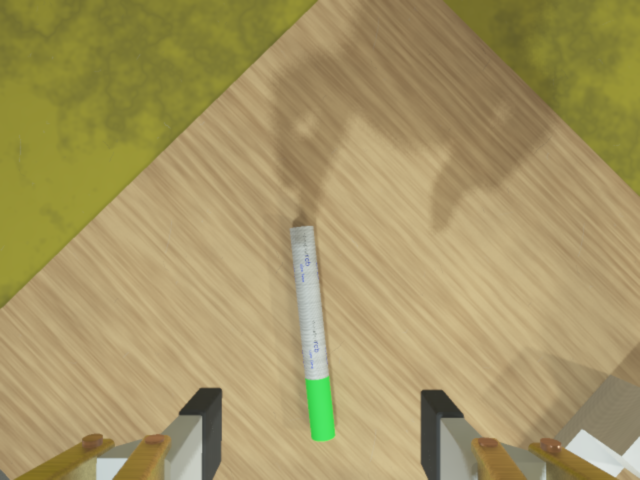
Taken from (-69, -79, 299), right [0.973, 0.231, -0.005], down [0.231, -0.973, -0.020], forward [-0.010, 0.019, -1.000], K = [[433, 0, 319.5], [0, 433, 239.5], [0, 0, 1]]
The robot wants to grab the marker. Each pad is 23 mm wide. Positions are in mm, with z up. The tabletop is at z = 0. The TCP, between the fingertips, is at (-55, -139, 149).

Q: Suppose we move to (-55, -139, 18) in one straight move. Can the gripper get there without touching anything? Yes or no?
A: Yes
